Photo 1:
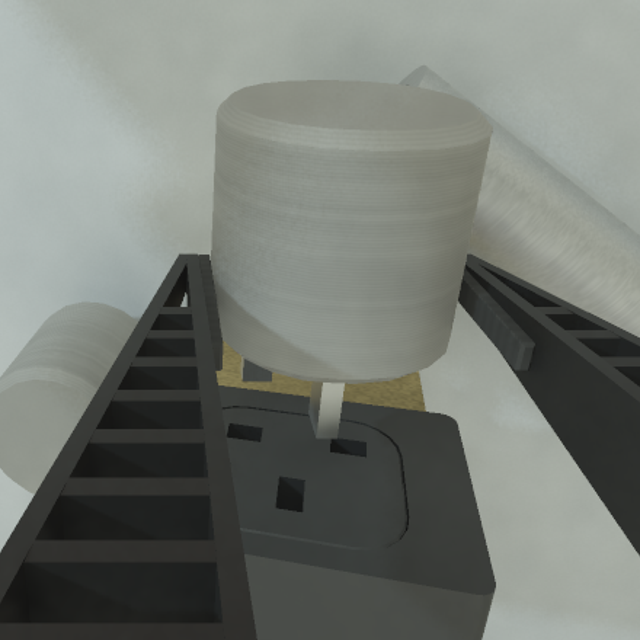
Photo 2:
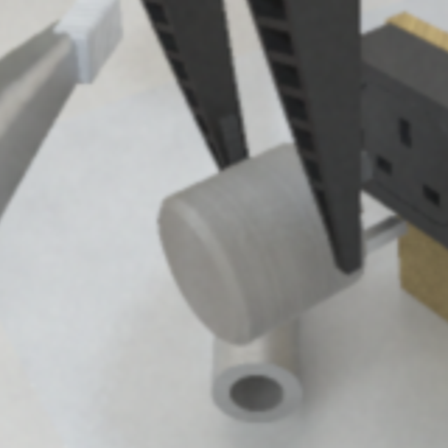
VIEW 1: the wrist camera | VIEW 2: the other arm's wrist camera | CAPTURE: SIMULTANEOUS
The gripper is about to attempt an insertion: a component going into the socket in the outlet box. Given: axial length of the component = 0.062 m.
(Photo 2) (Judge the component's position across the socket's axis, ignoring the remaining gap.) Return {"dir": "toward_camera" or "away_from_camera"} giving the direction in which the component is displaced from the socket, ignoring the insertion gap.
{"dir": "away_from_camera"}
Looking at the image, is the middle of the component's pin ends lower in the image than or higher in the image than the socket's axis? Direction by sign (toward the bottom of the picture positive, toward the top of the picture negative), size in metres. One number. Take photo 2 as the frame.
0.0036
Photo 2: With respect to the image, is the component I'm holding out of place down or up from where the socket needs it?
down
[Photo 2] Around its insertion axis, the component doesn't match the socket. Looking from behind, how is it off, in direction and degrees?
Counter-clockwise by 13°
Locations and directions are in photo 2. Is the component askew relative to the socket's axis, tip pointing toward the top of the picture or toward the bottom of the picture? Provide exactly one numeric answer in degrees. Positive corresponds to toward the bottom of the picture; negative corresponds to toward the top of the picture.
1
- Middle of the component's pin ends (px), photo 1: [314, 404]
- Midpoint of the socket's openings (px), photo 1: [293, 468]
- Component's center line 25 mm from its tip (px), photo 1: [327, 296]
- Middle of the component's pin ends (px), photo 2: [372, 185]
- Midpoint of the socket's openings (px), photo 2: [406, 154]
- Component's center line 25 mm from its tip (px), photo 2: [304, 220]
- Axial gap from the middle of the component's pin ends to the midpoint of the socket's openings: 0.0108 m
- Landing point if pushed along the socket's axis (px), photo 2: [400, 170]
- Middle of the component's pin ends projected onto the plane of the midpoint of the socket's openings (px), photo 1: [310, 447]
